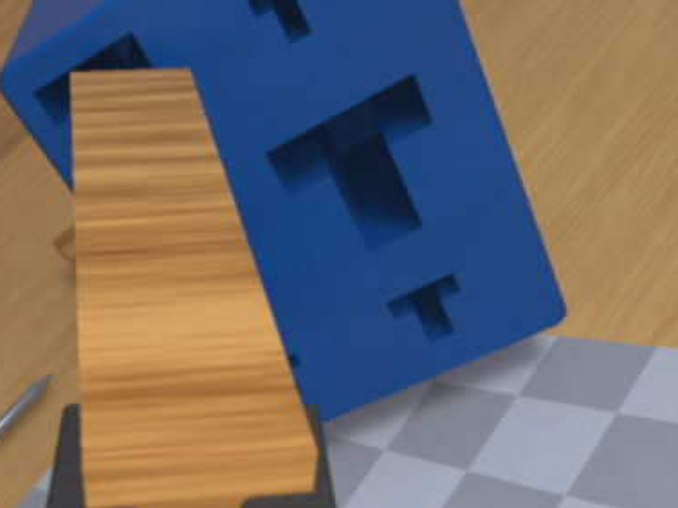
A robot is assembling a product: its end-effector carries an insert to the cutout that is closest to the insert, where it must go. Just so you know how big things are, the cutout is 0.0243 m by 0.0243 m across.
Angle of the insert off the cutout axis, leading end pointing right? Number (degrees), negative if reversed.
-6

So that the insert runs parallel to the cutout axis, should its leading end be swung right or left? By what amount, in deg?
6° right

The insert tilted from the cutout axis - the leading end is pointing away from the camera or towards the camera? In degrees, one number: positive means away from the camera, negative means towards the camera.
1

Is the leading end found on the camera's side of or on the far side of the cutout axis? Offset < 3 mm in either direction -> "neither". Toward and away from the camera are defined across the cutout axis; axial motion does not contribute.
neither

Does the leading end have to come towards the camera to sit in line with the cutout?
No

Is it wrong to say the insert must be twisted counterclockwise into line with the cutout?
No

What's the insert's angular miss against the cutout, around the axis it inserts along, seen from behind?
30 degrees clockwise
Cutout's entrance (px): [114, 114]
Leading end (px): [132, 128]
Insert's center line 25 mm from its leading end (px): [141, 182]
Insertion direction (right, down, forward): [0.00, -0.66, 0.75]
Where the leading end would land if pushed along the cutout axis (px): [134, 112]
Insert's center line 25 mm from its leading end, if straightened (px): [126, 183]
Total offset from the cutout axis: 4.4 mm
